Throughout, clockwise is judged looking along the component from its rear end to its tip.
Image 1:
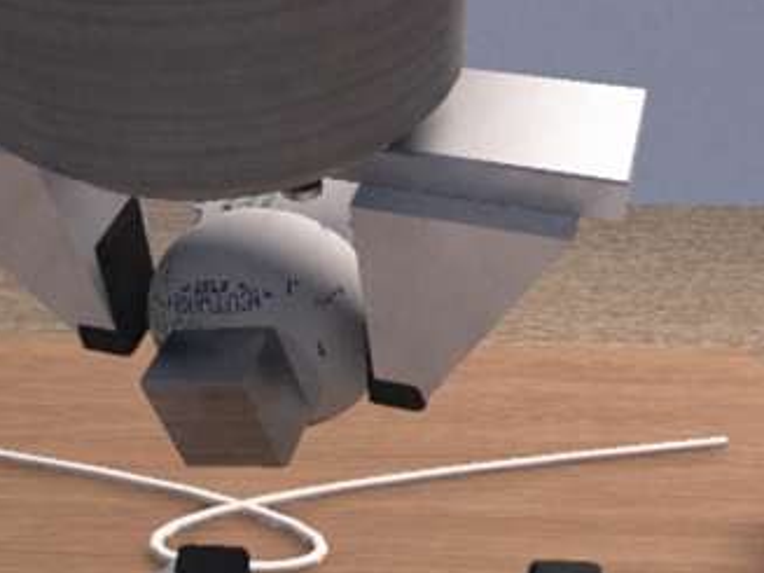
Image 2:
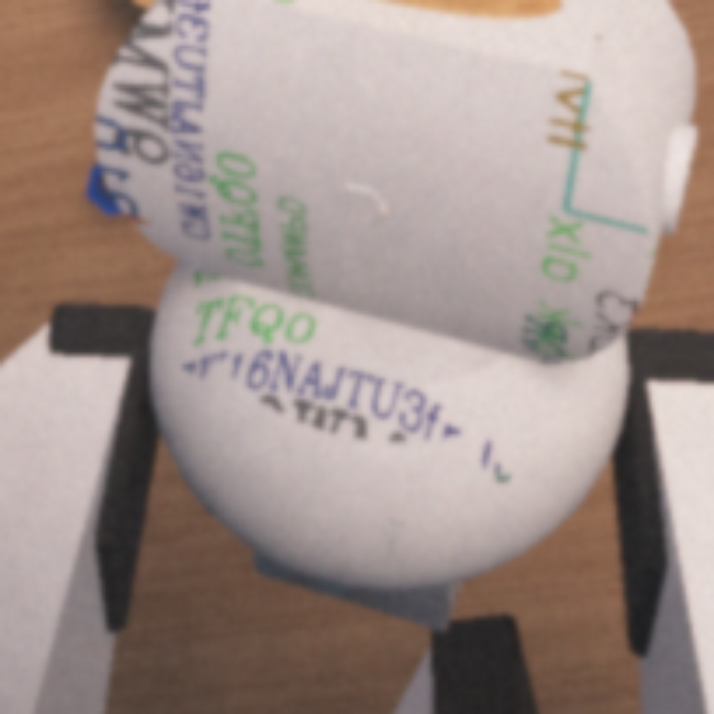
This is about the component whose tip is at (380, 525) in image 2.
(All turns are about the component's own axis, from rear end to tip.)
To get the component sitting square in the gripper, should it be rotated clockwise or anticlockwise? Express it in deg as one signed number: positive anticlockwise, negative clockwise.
16
